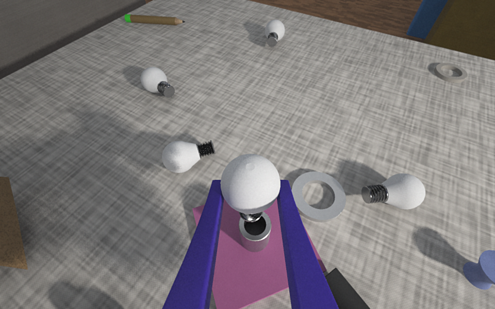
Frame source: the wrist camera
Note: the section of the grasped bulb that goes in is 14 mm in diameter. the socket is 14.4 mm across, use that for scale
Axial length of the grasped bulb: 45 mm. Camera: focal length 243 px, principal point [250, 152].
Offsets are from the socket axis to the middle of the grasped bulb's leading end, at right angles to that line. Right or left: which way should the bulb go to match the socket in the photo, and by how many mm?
Right, 3 mm
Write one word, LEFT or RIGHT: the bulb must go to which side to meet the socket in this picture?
RIGHT
